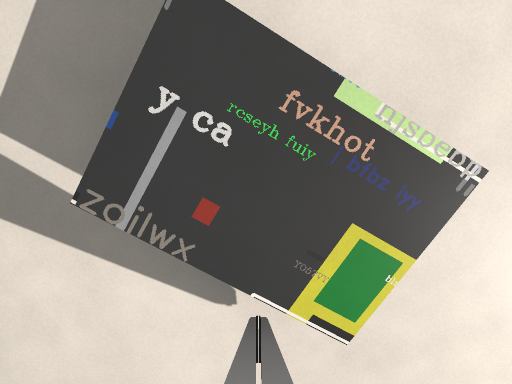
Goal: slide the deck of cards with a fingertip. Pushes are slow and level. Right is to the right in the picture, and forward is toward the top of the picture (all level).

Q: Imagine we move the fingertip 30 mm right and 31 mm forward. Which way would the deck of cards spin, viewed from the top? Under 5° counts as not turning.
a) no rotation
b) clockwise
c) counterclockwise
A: c

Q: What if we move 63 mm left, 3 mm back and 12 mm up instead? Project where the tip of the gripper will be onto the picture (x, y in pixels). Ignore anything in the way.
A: (71, 353)

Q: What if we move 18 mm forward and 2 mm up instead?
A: (258, 282)
